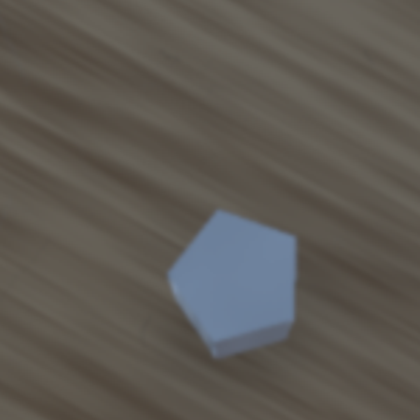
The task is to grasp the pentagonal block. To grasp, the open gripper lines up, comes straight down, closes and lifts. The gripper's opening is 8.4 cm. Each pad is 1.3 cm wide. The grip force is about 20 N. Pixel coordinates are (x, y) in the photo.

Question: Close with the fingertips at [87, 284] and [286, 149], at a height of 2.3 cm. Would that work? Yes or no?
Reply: No
